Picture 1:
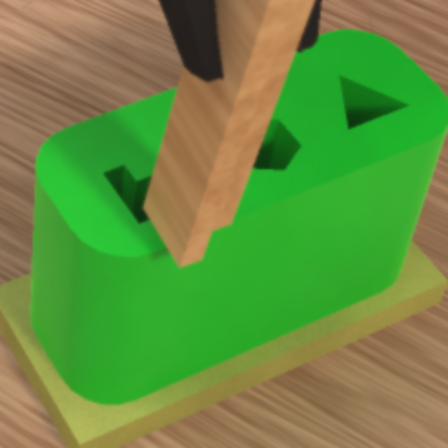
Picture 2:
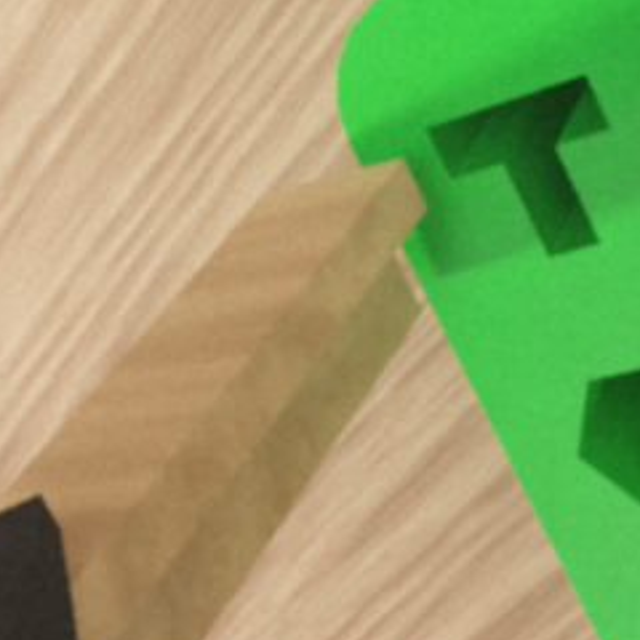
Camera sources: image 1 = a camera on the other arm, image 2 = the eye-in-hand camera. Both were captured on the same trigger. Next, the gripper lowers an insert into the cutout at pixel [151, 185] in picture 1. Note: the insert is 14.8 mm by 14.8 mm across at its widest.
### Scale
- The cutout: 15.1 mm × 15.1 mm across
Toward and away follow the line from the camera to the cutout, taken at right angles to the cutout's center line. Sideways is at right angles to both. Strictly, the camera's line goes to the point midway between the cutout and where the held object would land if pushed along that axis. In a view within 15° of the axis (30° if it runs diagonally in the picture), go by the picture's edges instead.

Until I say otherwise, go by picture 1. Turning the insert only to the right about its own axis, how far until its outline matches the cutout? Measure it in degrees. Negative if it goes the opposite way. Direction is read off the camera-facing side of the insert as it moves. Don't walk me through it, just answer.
2

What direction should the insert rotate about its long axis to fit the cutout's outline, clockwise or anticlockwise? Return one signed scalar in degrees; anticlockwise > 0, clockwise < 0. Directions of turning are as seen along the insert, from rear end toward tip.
2

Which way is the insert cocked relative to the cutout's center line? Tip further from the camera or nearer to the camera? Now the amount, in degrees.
4 degrees further

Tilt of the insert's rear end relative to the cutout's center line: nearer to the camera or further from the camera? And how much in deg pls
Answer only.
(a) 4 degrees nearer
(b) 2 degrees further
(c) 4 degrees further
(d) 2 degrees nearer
a

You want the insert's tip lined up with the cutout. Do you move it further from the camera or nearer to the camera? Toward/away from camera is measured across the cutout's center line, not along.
Further

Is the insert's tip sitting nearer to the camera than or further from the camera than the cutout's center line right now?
Nearer

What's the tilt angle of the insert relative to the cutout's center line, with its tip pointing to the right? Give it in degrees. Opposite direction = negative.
-5

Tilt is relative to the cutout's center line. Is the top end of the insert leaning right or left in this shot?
Right.
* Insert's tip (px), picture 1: [193, 226]
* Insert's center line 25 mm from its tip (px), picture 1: [218, 152]
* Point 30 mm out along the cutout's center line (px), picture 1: [164, 85]
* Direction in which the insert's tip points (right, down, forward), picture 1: [-0.06, 0.68, 0.73]
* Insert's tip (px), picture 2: [367, 244]
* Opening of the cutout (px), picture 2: [539, 177]
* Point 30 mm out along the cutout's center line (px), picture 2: [450, 353]
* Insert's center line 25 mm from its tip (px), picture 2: [247, 405]
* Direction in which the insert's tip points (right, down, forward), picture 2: [0.49, -0.48, 0.72]
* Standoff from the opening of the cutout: 0.43 cm
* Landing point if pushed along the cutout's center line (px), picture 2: [381, 223]
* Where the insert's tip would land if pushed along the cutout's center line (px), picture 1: [190, 240]
